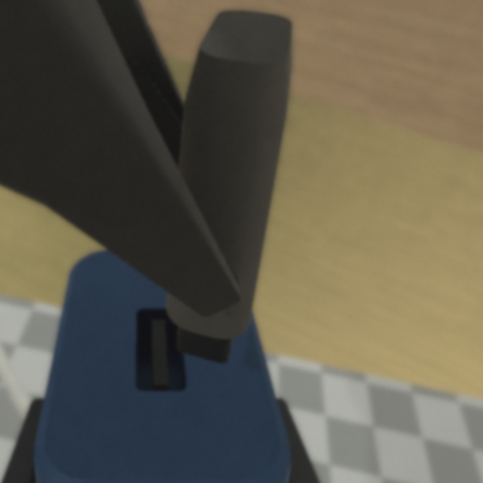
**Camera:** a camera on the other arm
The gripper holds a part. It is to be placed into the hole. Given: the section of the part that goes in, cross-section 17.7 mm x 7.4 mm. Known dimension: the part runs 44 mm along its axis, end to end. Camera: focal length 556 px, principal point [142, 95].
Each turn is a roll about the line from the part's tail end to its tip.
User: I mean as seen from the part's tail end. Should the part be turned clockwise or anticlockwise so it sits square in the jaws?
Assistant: anticlockwise
